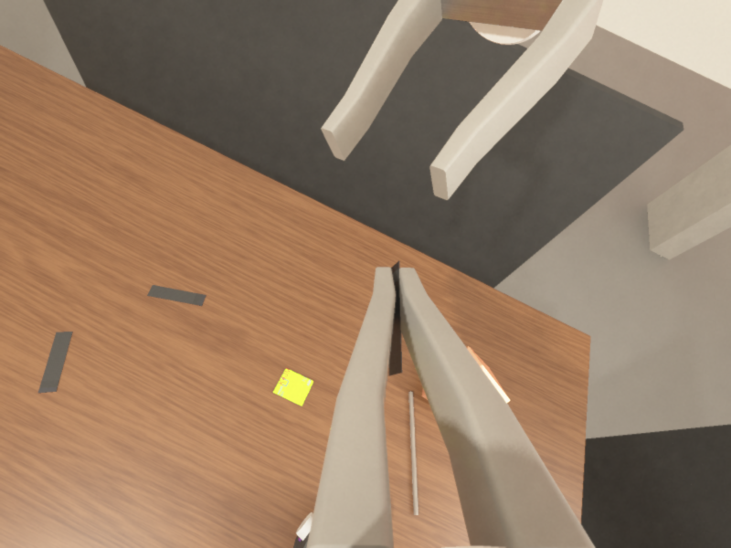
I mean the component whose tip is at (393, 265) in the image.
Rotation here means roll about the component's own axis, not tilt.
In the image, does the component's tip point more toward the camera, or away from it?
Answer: away

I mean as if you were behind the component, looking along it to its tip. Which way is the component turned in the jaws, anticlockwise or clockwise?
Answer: clockwise

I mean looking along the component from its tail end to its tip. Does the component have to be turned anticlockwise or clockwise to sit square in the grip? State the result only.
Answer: anticlockwise

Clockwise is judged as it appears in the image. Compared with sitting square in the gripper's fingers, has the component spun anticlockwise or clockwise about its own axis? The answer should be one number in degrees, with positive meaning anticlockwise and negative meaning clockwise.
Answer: -20.1

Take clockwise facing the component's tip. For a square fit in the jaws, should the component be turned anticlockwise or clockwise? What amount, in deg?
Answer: clockwise, 20.1°
